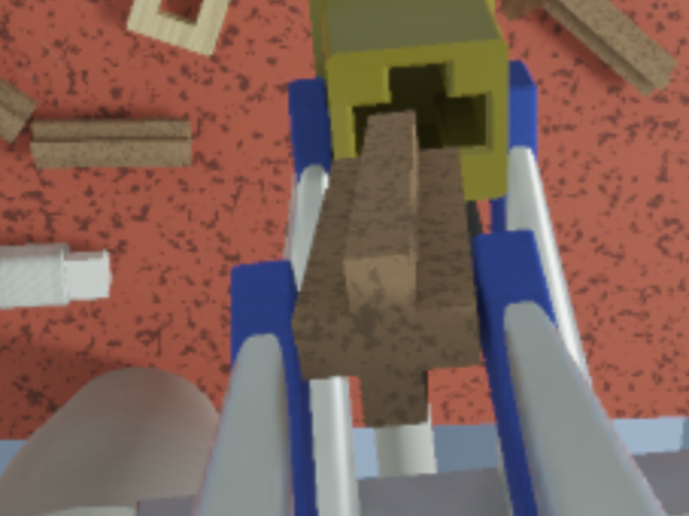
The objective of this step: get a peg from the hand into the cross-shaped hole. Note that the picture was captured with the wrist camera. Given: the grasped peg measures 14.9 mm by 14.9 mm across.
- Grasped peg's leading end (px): (398, 174)
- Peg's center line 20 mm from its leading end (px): (394, 228)
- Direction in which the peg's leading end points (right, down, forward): [0.06, -0.33, 0.94]
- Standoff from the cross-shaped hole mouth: 0.0135 m
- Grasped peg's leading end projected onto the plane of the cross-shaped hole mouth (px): (388, 122)
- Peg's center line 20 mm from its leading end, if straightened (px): (415, 267)
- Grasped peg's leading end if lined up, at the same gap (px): (432, 180)
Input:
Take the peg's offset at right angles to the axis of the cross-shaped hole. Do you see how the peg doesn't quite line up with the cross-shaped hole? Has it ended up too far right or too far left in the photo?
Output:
It's ended up too far left.
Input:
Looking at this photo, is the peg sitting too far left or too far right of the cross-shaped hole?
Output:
It's sitting too far left.
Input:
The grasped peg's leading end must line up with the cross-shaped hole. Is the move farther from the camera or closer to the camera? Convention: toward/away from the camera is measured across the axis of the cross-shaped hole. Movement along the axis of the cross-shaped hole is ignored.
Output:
Farther
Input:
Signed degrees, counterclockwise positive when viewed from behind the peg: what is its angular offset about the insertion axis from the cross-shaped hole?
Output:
+3
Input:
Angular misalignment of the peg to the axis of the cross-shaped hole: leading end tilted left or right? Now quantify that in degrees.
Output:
4° right
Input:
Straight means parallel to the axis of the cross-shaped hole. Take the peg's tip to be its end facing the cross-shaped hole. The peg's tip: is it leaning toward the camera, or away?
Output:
away
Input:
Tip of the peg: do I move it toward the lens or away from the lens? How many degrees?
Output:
Toward the lens, 14°
